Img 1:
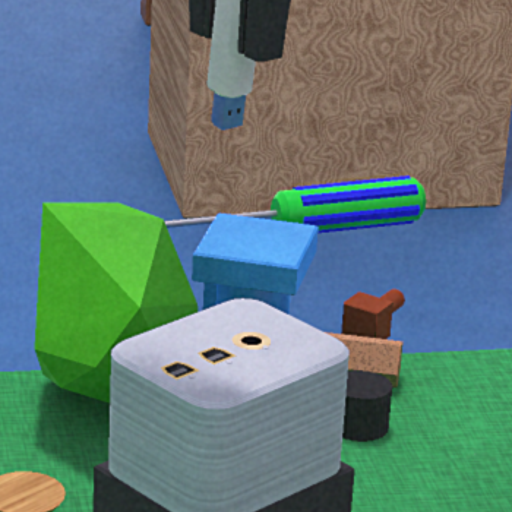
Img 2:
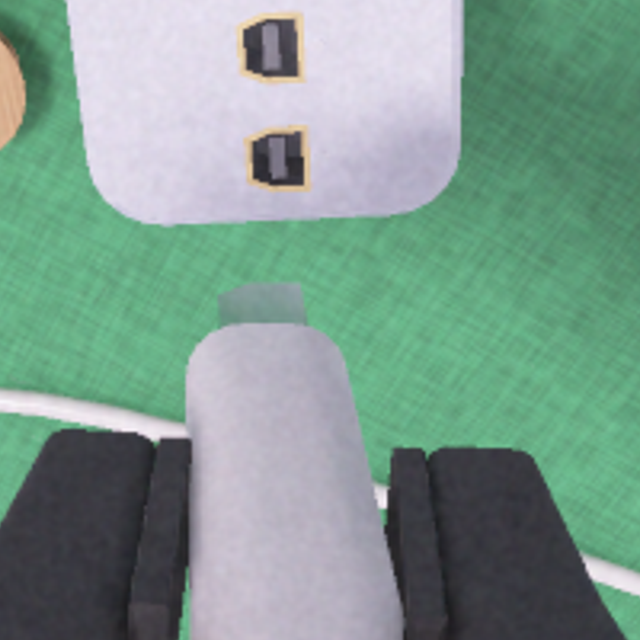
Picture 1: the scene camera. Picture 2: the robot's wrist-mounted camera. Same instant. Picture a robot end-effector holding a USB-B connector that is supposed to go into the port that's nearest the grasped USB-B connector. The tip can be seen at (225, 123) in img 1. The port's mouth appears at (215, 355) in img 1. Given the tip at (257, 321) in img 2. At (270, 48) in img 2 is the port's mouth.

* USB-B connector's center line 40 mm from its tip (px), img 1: (239, 4)
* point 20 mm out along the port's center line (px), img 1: (218, 300)
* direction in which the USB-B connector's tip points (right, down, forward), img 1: [-0.05, 0.86, 0.51]
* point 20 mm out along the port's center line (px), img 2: (267, 92)
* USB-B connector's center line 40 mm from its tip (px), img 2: (291, 597)
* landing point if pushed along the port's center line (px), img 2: (276, 58)
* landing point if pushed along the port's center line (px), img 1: (213, 357)

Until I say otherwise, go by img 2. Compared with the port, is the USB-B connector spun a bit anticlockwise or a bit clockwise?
clockwise

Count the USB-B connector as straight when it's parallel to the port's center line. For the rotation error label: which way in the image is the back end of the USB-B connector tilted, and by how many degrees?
Right, 5°

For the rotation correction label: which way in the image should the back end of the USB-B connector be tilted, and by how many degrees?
Left, 5°

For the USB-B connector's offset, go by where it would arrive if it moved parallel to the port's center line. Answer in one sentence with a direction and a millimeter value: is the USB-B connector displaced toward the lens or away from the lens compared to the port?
It is displaced 1.3 mm away from the lens.

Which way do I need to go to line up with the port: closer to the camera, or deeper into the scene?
Closer to the camera.

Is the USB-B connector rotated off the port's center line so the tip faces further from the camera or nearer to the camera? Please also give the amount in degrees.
further, 1°

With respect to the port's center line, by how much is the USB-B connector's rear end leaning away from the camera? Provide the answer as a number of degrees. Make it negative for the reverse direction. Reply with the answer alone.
-1

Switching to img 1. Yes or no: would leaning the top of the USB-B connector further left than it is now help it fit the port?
yes

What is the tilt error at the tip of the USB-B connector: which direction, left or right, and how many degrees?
Left, 3°
